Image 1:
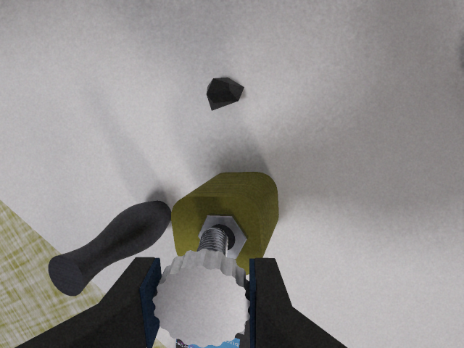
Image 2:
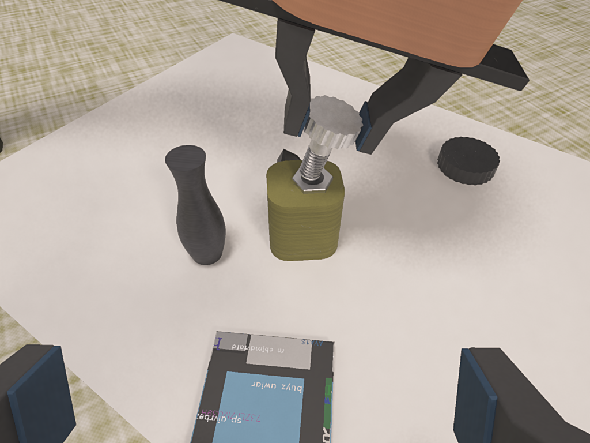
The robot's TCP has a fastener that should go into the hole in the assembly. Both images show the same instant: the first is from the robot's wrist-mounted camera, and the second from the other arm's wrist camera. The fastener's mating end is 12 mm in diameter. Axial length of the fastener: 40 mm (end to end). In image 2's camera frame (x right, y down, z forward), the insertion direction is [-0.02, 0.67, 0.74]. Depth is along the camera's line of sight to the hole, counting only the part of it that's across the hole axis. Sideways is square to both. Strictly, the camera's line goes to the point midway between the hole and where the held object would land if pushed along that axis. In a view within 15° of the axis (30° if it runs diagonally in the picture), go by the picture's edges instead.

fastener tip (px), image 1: (214,239)
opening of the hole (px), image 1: (221,237)
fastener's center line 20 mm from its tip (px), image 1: (209,267)
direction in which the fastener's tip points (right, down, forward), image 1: [0.04, -0.28, 0.96]
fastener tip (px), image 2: (309,172)
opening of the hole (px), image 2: (312,177)
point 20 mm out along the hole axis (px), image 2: (314,148)
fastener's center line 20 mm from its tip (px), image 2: (321,145)
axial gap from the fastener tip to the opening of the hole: 2.8 mm
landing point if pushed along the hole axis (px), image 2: (308,176)
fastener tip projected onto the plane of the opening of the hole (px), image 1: (216,236)
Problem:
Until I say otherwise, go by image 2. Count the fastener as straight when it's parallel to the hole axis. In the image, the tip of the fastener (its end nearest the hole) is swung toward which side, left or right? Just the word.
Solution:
left
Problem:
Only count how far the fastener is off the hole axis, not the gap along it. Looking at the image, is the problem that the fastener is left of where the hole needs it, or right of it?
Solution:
It's left of it.
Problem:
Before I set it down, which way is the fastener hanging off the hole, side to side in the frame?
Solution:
Left
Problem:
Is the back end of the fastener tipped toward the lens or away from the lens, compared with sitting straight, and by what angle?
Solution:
Toward the lens, 2°
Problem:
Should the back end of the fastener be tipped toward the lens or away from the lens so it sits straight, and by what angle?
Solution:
Away from the lens, 2°
